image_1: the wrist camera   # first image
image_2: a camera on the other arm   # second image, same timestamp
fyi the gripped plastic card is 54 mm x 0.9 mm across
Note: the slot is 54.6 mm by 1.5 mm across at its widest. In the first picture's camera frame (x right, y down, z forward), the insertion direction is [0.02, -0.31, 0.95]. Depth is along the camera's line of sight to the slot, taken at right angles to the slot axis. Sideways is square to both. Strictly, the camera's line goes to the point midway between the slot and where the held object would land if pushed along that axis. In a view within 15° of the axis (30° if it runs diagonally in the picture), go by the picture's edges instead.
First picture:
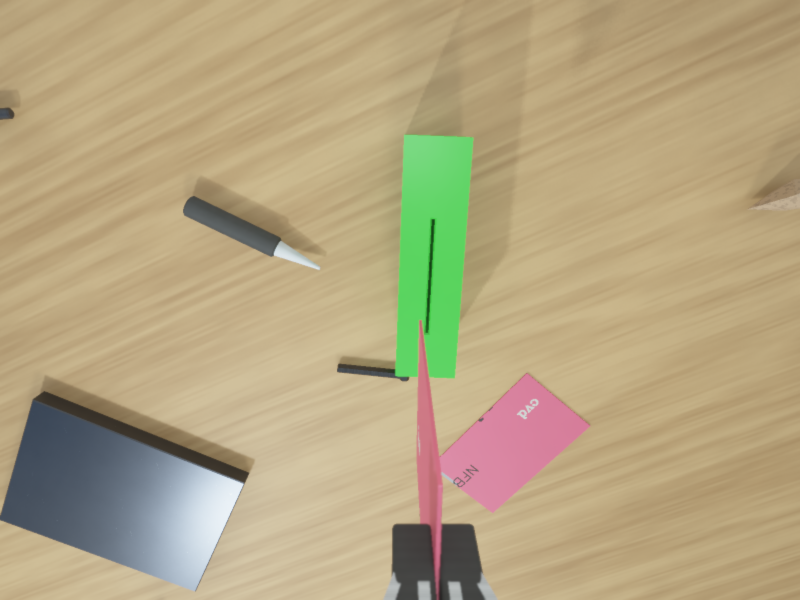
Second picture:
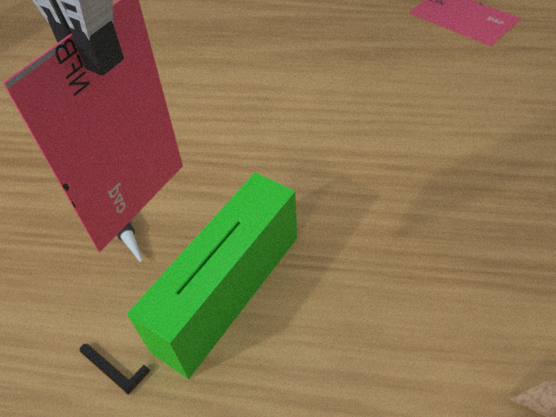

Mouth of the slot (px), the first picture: (430, 278)
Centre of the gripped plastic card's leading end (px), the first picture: (418, 391)
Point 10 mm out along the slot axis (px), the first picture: (430, 284)
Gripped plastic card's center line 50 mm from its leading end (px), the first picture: (426, 482)
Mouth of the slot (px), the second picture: (210, 255)
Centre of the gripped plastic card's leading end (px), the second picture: (143, 206)
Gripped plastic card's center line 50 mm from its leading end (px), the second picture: (109, 120)
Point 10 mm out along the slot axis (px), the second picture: (207, 245)
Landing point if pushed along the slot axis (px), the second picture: (174, 283)
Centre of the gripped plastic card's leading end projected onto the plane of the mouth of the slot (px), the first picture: (416, 325)
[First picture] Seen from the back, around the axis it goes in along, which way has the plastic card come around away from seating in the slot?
Counterclockwise
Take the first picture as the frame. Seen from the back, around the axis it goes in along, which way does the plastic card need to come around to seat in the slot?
Clockwise
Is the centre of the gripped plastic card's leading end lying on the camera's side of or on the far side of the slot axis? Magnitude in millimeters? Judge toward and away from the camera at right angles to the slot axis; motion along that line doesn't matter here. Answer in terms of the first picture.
Far side, 22.7 mm
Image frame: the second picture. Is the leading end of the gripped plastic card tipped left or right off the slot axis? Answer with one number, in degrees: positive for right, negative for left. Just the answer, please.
-1
